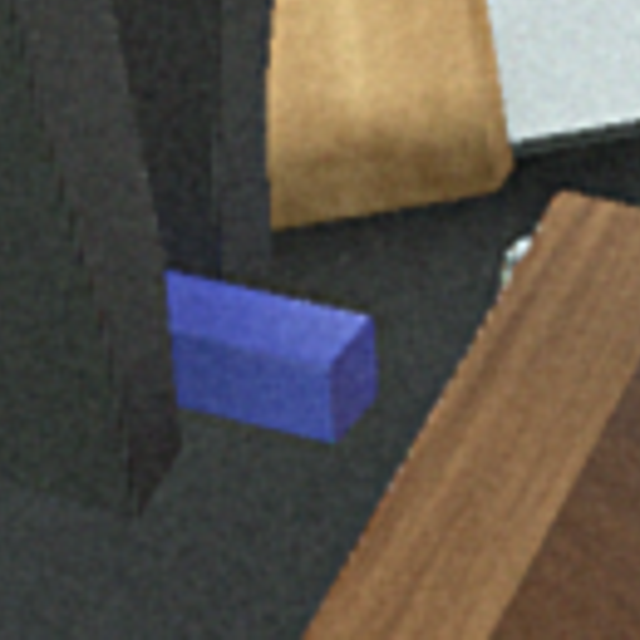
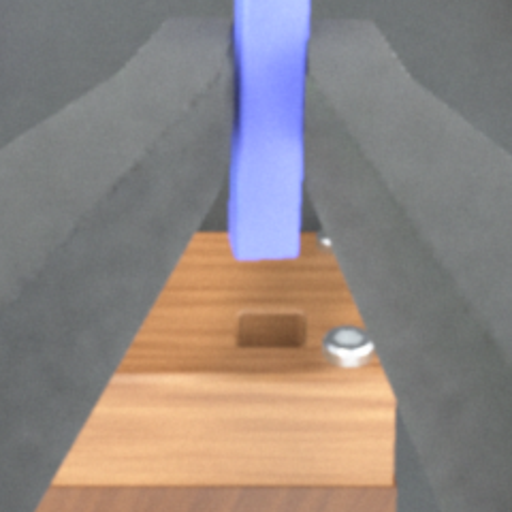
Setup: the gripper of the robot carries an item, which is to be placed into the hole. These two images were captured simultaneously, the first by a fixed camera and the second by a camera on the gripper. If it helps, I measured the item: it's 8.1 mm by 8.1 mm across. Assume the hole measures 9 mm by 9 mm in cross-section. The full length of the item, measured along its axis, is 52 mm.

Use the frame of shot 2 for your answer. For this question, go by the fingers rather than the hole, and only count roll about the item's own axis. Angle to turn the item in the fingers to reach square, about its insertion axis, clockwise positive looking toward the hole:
+11°
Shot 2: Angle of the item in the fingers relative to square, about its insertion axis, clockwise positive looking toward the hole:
-11°
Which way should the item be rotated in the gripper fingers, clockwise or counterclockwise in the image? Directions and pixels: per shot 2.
Clockwise
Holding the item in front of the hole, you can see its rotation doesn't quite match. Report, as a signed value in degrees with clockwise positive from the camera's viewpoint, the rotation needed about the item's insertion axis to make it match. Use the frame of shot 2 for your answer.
+11 degrees
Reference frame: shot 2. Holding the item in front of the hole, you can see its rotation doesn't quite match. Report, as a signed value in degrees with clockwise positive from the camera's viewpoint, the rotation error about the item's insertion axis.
-11 degrees
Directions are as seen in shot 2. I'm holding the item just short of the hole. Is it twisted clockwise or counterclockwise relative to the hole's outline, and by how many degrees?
Counterclockwise, 11 degrees.
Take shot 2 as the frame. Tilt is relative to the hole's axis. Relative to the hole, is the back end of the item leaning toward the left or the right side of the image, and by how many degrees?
Toward the right side, 2 degrees
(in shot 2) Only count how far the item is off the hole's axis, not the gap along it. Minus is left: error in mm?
-1 mm
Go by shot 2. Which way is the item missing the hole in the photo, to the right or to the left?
It's missing it to the left.
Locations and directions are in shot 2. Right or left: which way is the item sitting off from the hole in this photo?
left
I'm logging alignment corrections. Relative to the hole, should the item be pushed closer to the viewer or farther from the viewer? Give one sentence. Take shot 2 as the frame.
It should be pushed farther from the viewer.
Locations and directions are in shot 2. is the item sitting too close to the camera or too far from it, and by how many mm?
too close to the camera, 1 mm
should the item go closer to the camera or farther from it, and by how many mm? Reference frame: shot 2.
farther from the camera, 1 mm
